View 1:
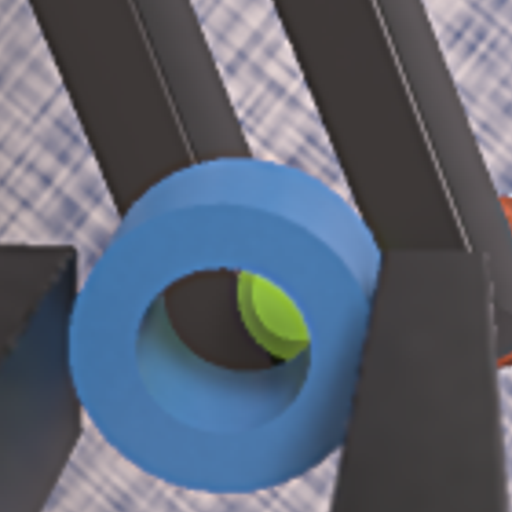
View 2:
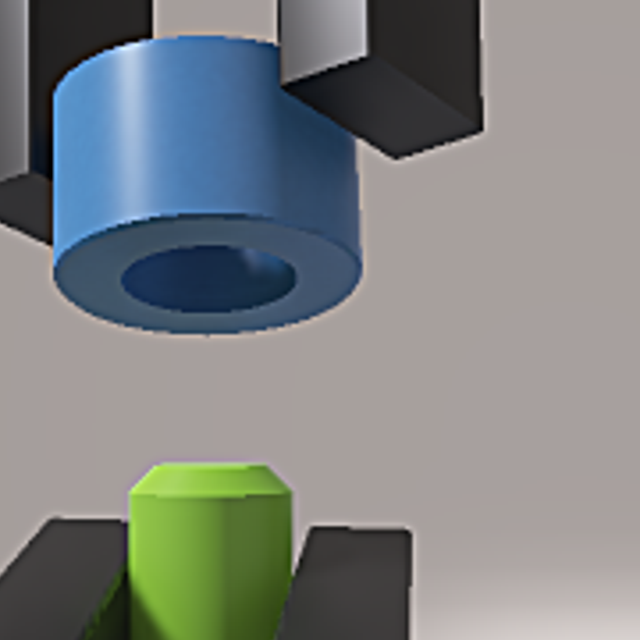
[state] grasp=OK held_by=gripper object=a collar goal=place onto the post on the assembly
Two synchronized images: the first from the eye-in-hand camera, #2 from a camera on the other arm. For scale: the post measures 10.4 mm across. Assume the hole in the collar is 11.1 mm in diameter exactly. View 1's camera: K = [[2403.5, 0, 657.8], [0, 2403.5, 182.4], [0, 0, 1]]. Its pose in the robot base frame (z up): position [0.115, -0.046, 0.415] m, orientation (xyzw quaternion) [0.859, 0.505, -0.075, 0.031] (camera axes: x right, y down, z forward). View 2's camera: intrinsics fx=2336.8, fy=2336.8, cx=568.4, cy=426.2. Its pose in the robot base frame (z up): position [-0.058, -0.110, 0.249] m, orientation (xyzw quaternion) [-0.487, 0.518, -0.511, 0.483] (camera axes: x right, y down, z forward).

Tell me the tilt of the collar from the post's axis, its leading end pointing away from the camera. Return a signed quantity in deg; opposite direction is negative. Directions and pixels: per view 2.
-20

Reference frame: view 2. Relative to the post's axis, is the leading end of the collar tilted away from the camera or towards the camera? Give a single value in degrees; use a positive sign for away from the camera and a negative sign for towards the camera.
-20

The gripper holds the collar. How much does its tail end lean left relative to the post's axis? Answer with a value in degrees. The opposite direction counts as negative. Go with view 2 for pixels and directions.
+1
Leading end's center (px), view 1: (245, 295)
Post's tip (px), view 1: (297, 292)
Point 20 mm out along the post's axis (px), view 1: (201, 298)
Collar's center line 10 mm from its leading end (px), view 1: (227, 340)
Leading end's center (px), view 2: (209, 280)
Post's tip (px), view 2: (211, 465)
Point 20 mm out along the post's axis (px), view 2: (210, 151)
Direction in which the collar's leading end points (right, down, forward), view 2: [0.07, 0.94, -0.32]
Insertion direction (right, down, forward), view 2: [0.00, 1.00, 0.02]
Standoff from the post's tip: 11.8 mm
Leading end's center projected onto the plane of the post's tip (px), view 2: (210, 465)
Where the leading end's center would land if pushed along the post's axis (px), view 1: (298, 292)

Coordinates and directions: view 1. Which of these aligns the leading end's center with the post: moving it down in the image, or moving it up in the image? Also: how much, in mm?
0.1 mm down
